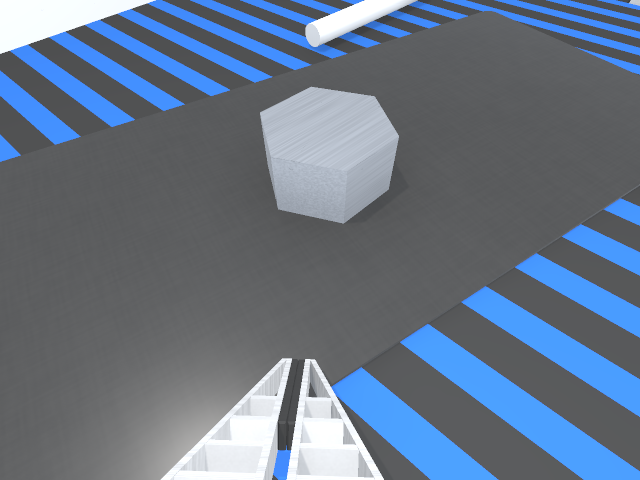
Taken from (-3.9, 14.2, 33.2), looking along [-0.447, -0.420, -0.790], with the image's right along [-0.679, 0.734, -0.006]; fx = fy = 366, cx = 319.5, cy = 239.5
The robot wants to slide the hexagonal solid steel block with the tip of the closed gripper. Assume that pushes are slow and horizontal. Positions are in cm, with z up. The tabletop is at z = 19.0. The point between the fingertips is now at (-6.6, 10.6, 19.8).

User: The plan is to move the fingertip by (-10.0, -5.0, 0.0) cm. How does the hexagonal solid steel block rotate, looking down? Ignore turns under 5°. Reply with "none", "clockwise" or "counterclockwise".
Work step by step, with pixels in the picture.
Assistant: The push goes from (298, 369) to (363, 170).
In the picture, it goes mostly up.
The center of mass is at (326, 152). Projected to the push's height, it's at (326, 166).
The push's line passes right of the center of mass.
Pushing up, right of the center of mass, turns it counterclockwise.
Answer: counterclockwise
